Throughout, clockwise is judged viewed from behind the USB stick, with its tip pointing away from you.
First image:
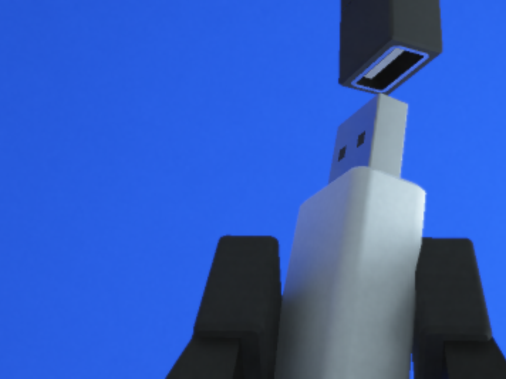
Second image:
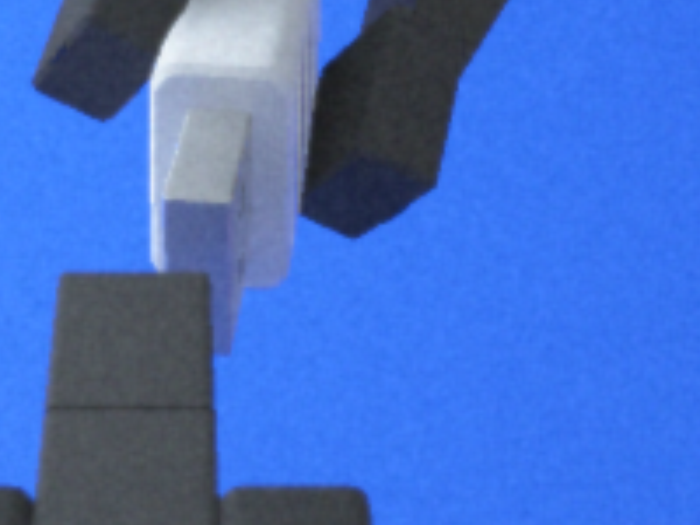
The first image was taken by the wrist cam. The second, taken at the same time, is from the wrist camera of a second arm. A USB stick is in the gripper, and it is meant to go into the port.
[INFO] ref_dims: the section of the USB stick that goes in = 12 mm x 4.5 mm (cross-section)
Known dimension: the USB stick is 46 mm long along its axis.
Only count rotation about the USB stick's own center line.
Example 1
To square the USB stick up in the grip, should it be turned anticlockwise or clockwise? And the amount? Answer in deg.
anticlockwise, 28.8°
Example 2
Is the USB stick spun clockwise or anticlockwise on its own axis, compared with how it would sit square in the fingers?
clockwise
